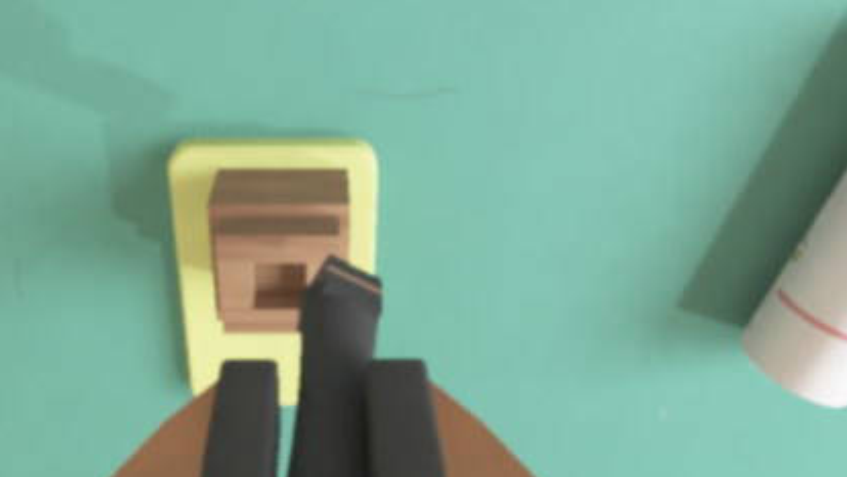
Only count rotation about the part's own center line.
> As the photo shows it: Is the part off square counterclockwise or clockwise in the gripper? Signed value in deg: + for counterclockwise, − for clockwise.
-28

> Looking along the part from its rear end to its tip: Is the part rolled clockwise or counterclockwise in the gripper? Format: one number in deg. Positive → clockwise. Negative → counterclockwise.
28
